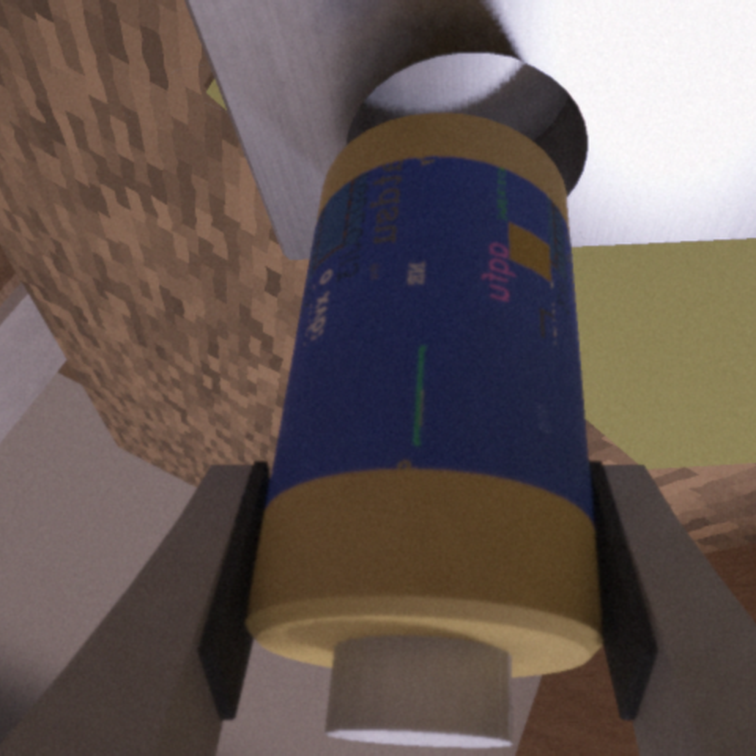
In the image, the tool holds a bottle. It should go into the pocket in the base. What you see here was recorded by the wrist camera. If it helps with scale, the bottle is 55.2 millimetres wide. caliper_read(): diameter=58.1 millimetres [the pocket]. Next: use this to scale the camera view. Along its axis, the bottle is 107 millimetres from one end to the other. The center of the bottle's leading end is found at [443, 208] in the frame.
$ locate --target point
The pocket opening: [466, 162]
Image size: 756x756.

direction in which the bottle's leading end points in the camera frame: [0.05, -0.85, 0.52]
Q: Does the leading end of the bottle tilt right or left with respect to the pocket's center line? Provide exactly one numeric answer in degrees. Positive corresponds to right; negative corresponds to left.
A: 3
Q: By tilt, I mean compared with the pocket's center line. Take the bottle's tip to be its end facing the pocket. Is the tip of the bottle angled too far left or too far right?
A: Too far right
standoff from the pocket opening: 16 mm
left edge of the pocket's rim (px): [347, 167]
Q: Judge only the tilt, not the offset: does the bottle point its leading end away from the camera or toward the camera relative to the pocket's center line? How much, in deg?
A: away, 1 deg
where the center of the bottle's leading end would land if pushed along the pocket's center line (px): [443, 159]
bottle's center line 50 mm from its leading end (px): [434, 399]
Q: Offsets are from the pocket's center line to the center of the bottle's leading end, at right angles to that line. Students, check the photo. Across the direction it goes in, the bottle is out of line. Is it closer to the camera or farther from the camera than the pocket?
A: Closer
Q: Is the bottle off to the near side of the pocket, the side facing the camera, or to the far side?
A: near
